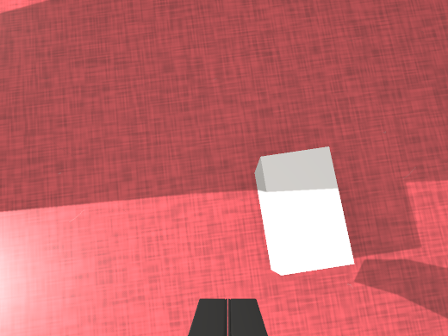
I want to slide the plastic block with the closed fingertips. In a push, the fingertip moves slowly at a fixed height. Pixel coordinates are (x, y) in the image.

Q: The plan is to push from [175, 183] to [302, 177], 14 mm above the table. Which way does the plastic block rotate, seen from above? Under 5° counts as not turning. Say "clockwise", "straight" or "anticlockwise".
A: clockwise
